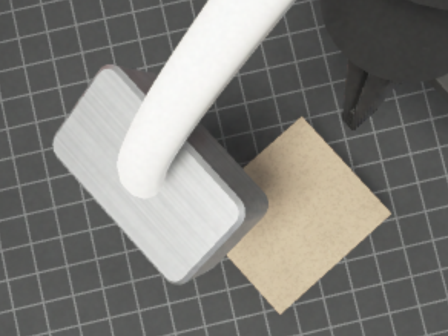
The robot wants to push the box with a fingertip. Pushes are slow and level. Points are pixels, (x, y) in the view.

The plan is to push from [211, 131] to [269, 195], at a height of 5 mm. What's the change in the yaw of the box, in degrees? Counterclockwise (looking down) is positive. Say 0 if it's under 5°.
0
